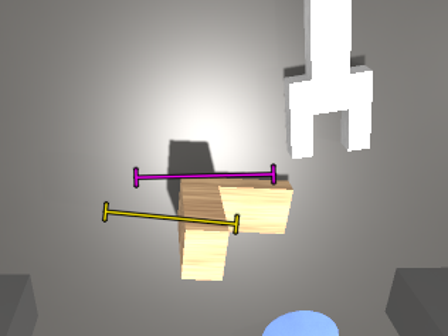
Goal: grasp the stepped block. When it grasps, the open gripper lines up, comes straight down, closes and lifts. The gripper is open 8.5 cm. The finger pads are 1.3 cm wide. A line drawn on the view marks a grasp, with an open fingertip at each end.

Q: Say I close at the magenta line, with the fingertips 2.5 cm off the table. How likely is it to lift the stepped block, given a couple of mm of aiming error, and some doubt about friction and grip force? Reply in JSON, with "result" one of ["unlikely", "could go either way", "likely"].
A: {"result": "unlikely"}
